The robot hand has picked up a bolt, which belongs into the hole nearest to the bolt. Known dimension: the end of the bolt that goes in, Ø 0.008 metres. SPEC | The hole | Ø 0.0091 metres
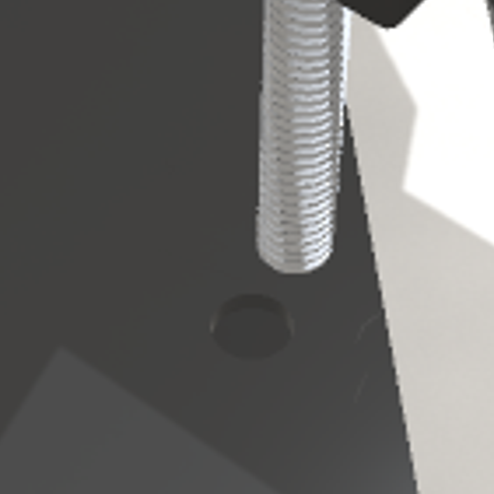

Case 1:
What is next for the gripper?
Swing the bolt's tail end 3 degrees farther from the camera, pivoting on its tip. Shift the bolt 0.44 cm left and 0.31 cm farther from the camera. Then push it straight in.
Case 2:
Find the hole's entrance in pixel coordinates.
(251, 326)
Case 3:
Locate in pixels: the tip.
(295, 244)
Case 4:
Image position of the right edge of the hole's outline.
(293, 327)
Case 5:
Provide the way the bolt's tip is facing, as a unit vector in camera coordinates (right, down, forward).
[0.02, 0.47, 0.88]
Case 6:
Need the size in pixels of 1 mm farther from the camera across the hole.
7.3
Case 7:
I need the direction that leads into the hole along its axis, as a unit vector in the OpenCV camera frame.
[0.04, 0.52, 0.86]
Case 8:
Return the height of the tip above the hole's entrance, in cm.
1.80
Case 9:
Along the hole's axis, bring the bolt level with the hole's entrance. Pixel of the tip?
(291, 349)
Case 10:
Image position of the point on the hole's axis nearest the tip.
(252, 220)
